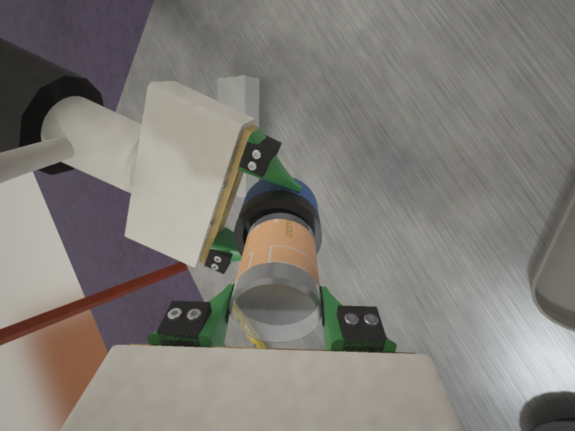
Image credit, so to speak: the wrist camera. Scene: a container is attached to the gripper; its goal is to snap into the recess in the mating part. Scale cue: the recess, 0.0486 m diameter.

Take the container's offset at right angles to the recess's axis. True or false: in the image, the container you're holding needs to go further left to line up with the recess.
True
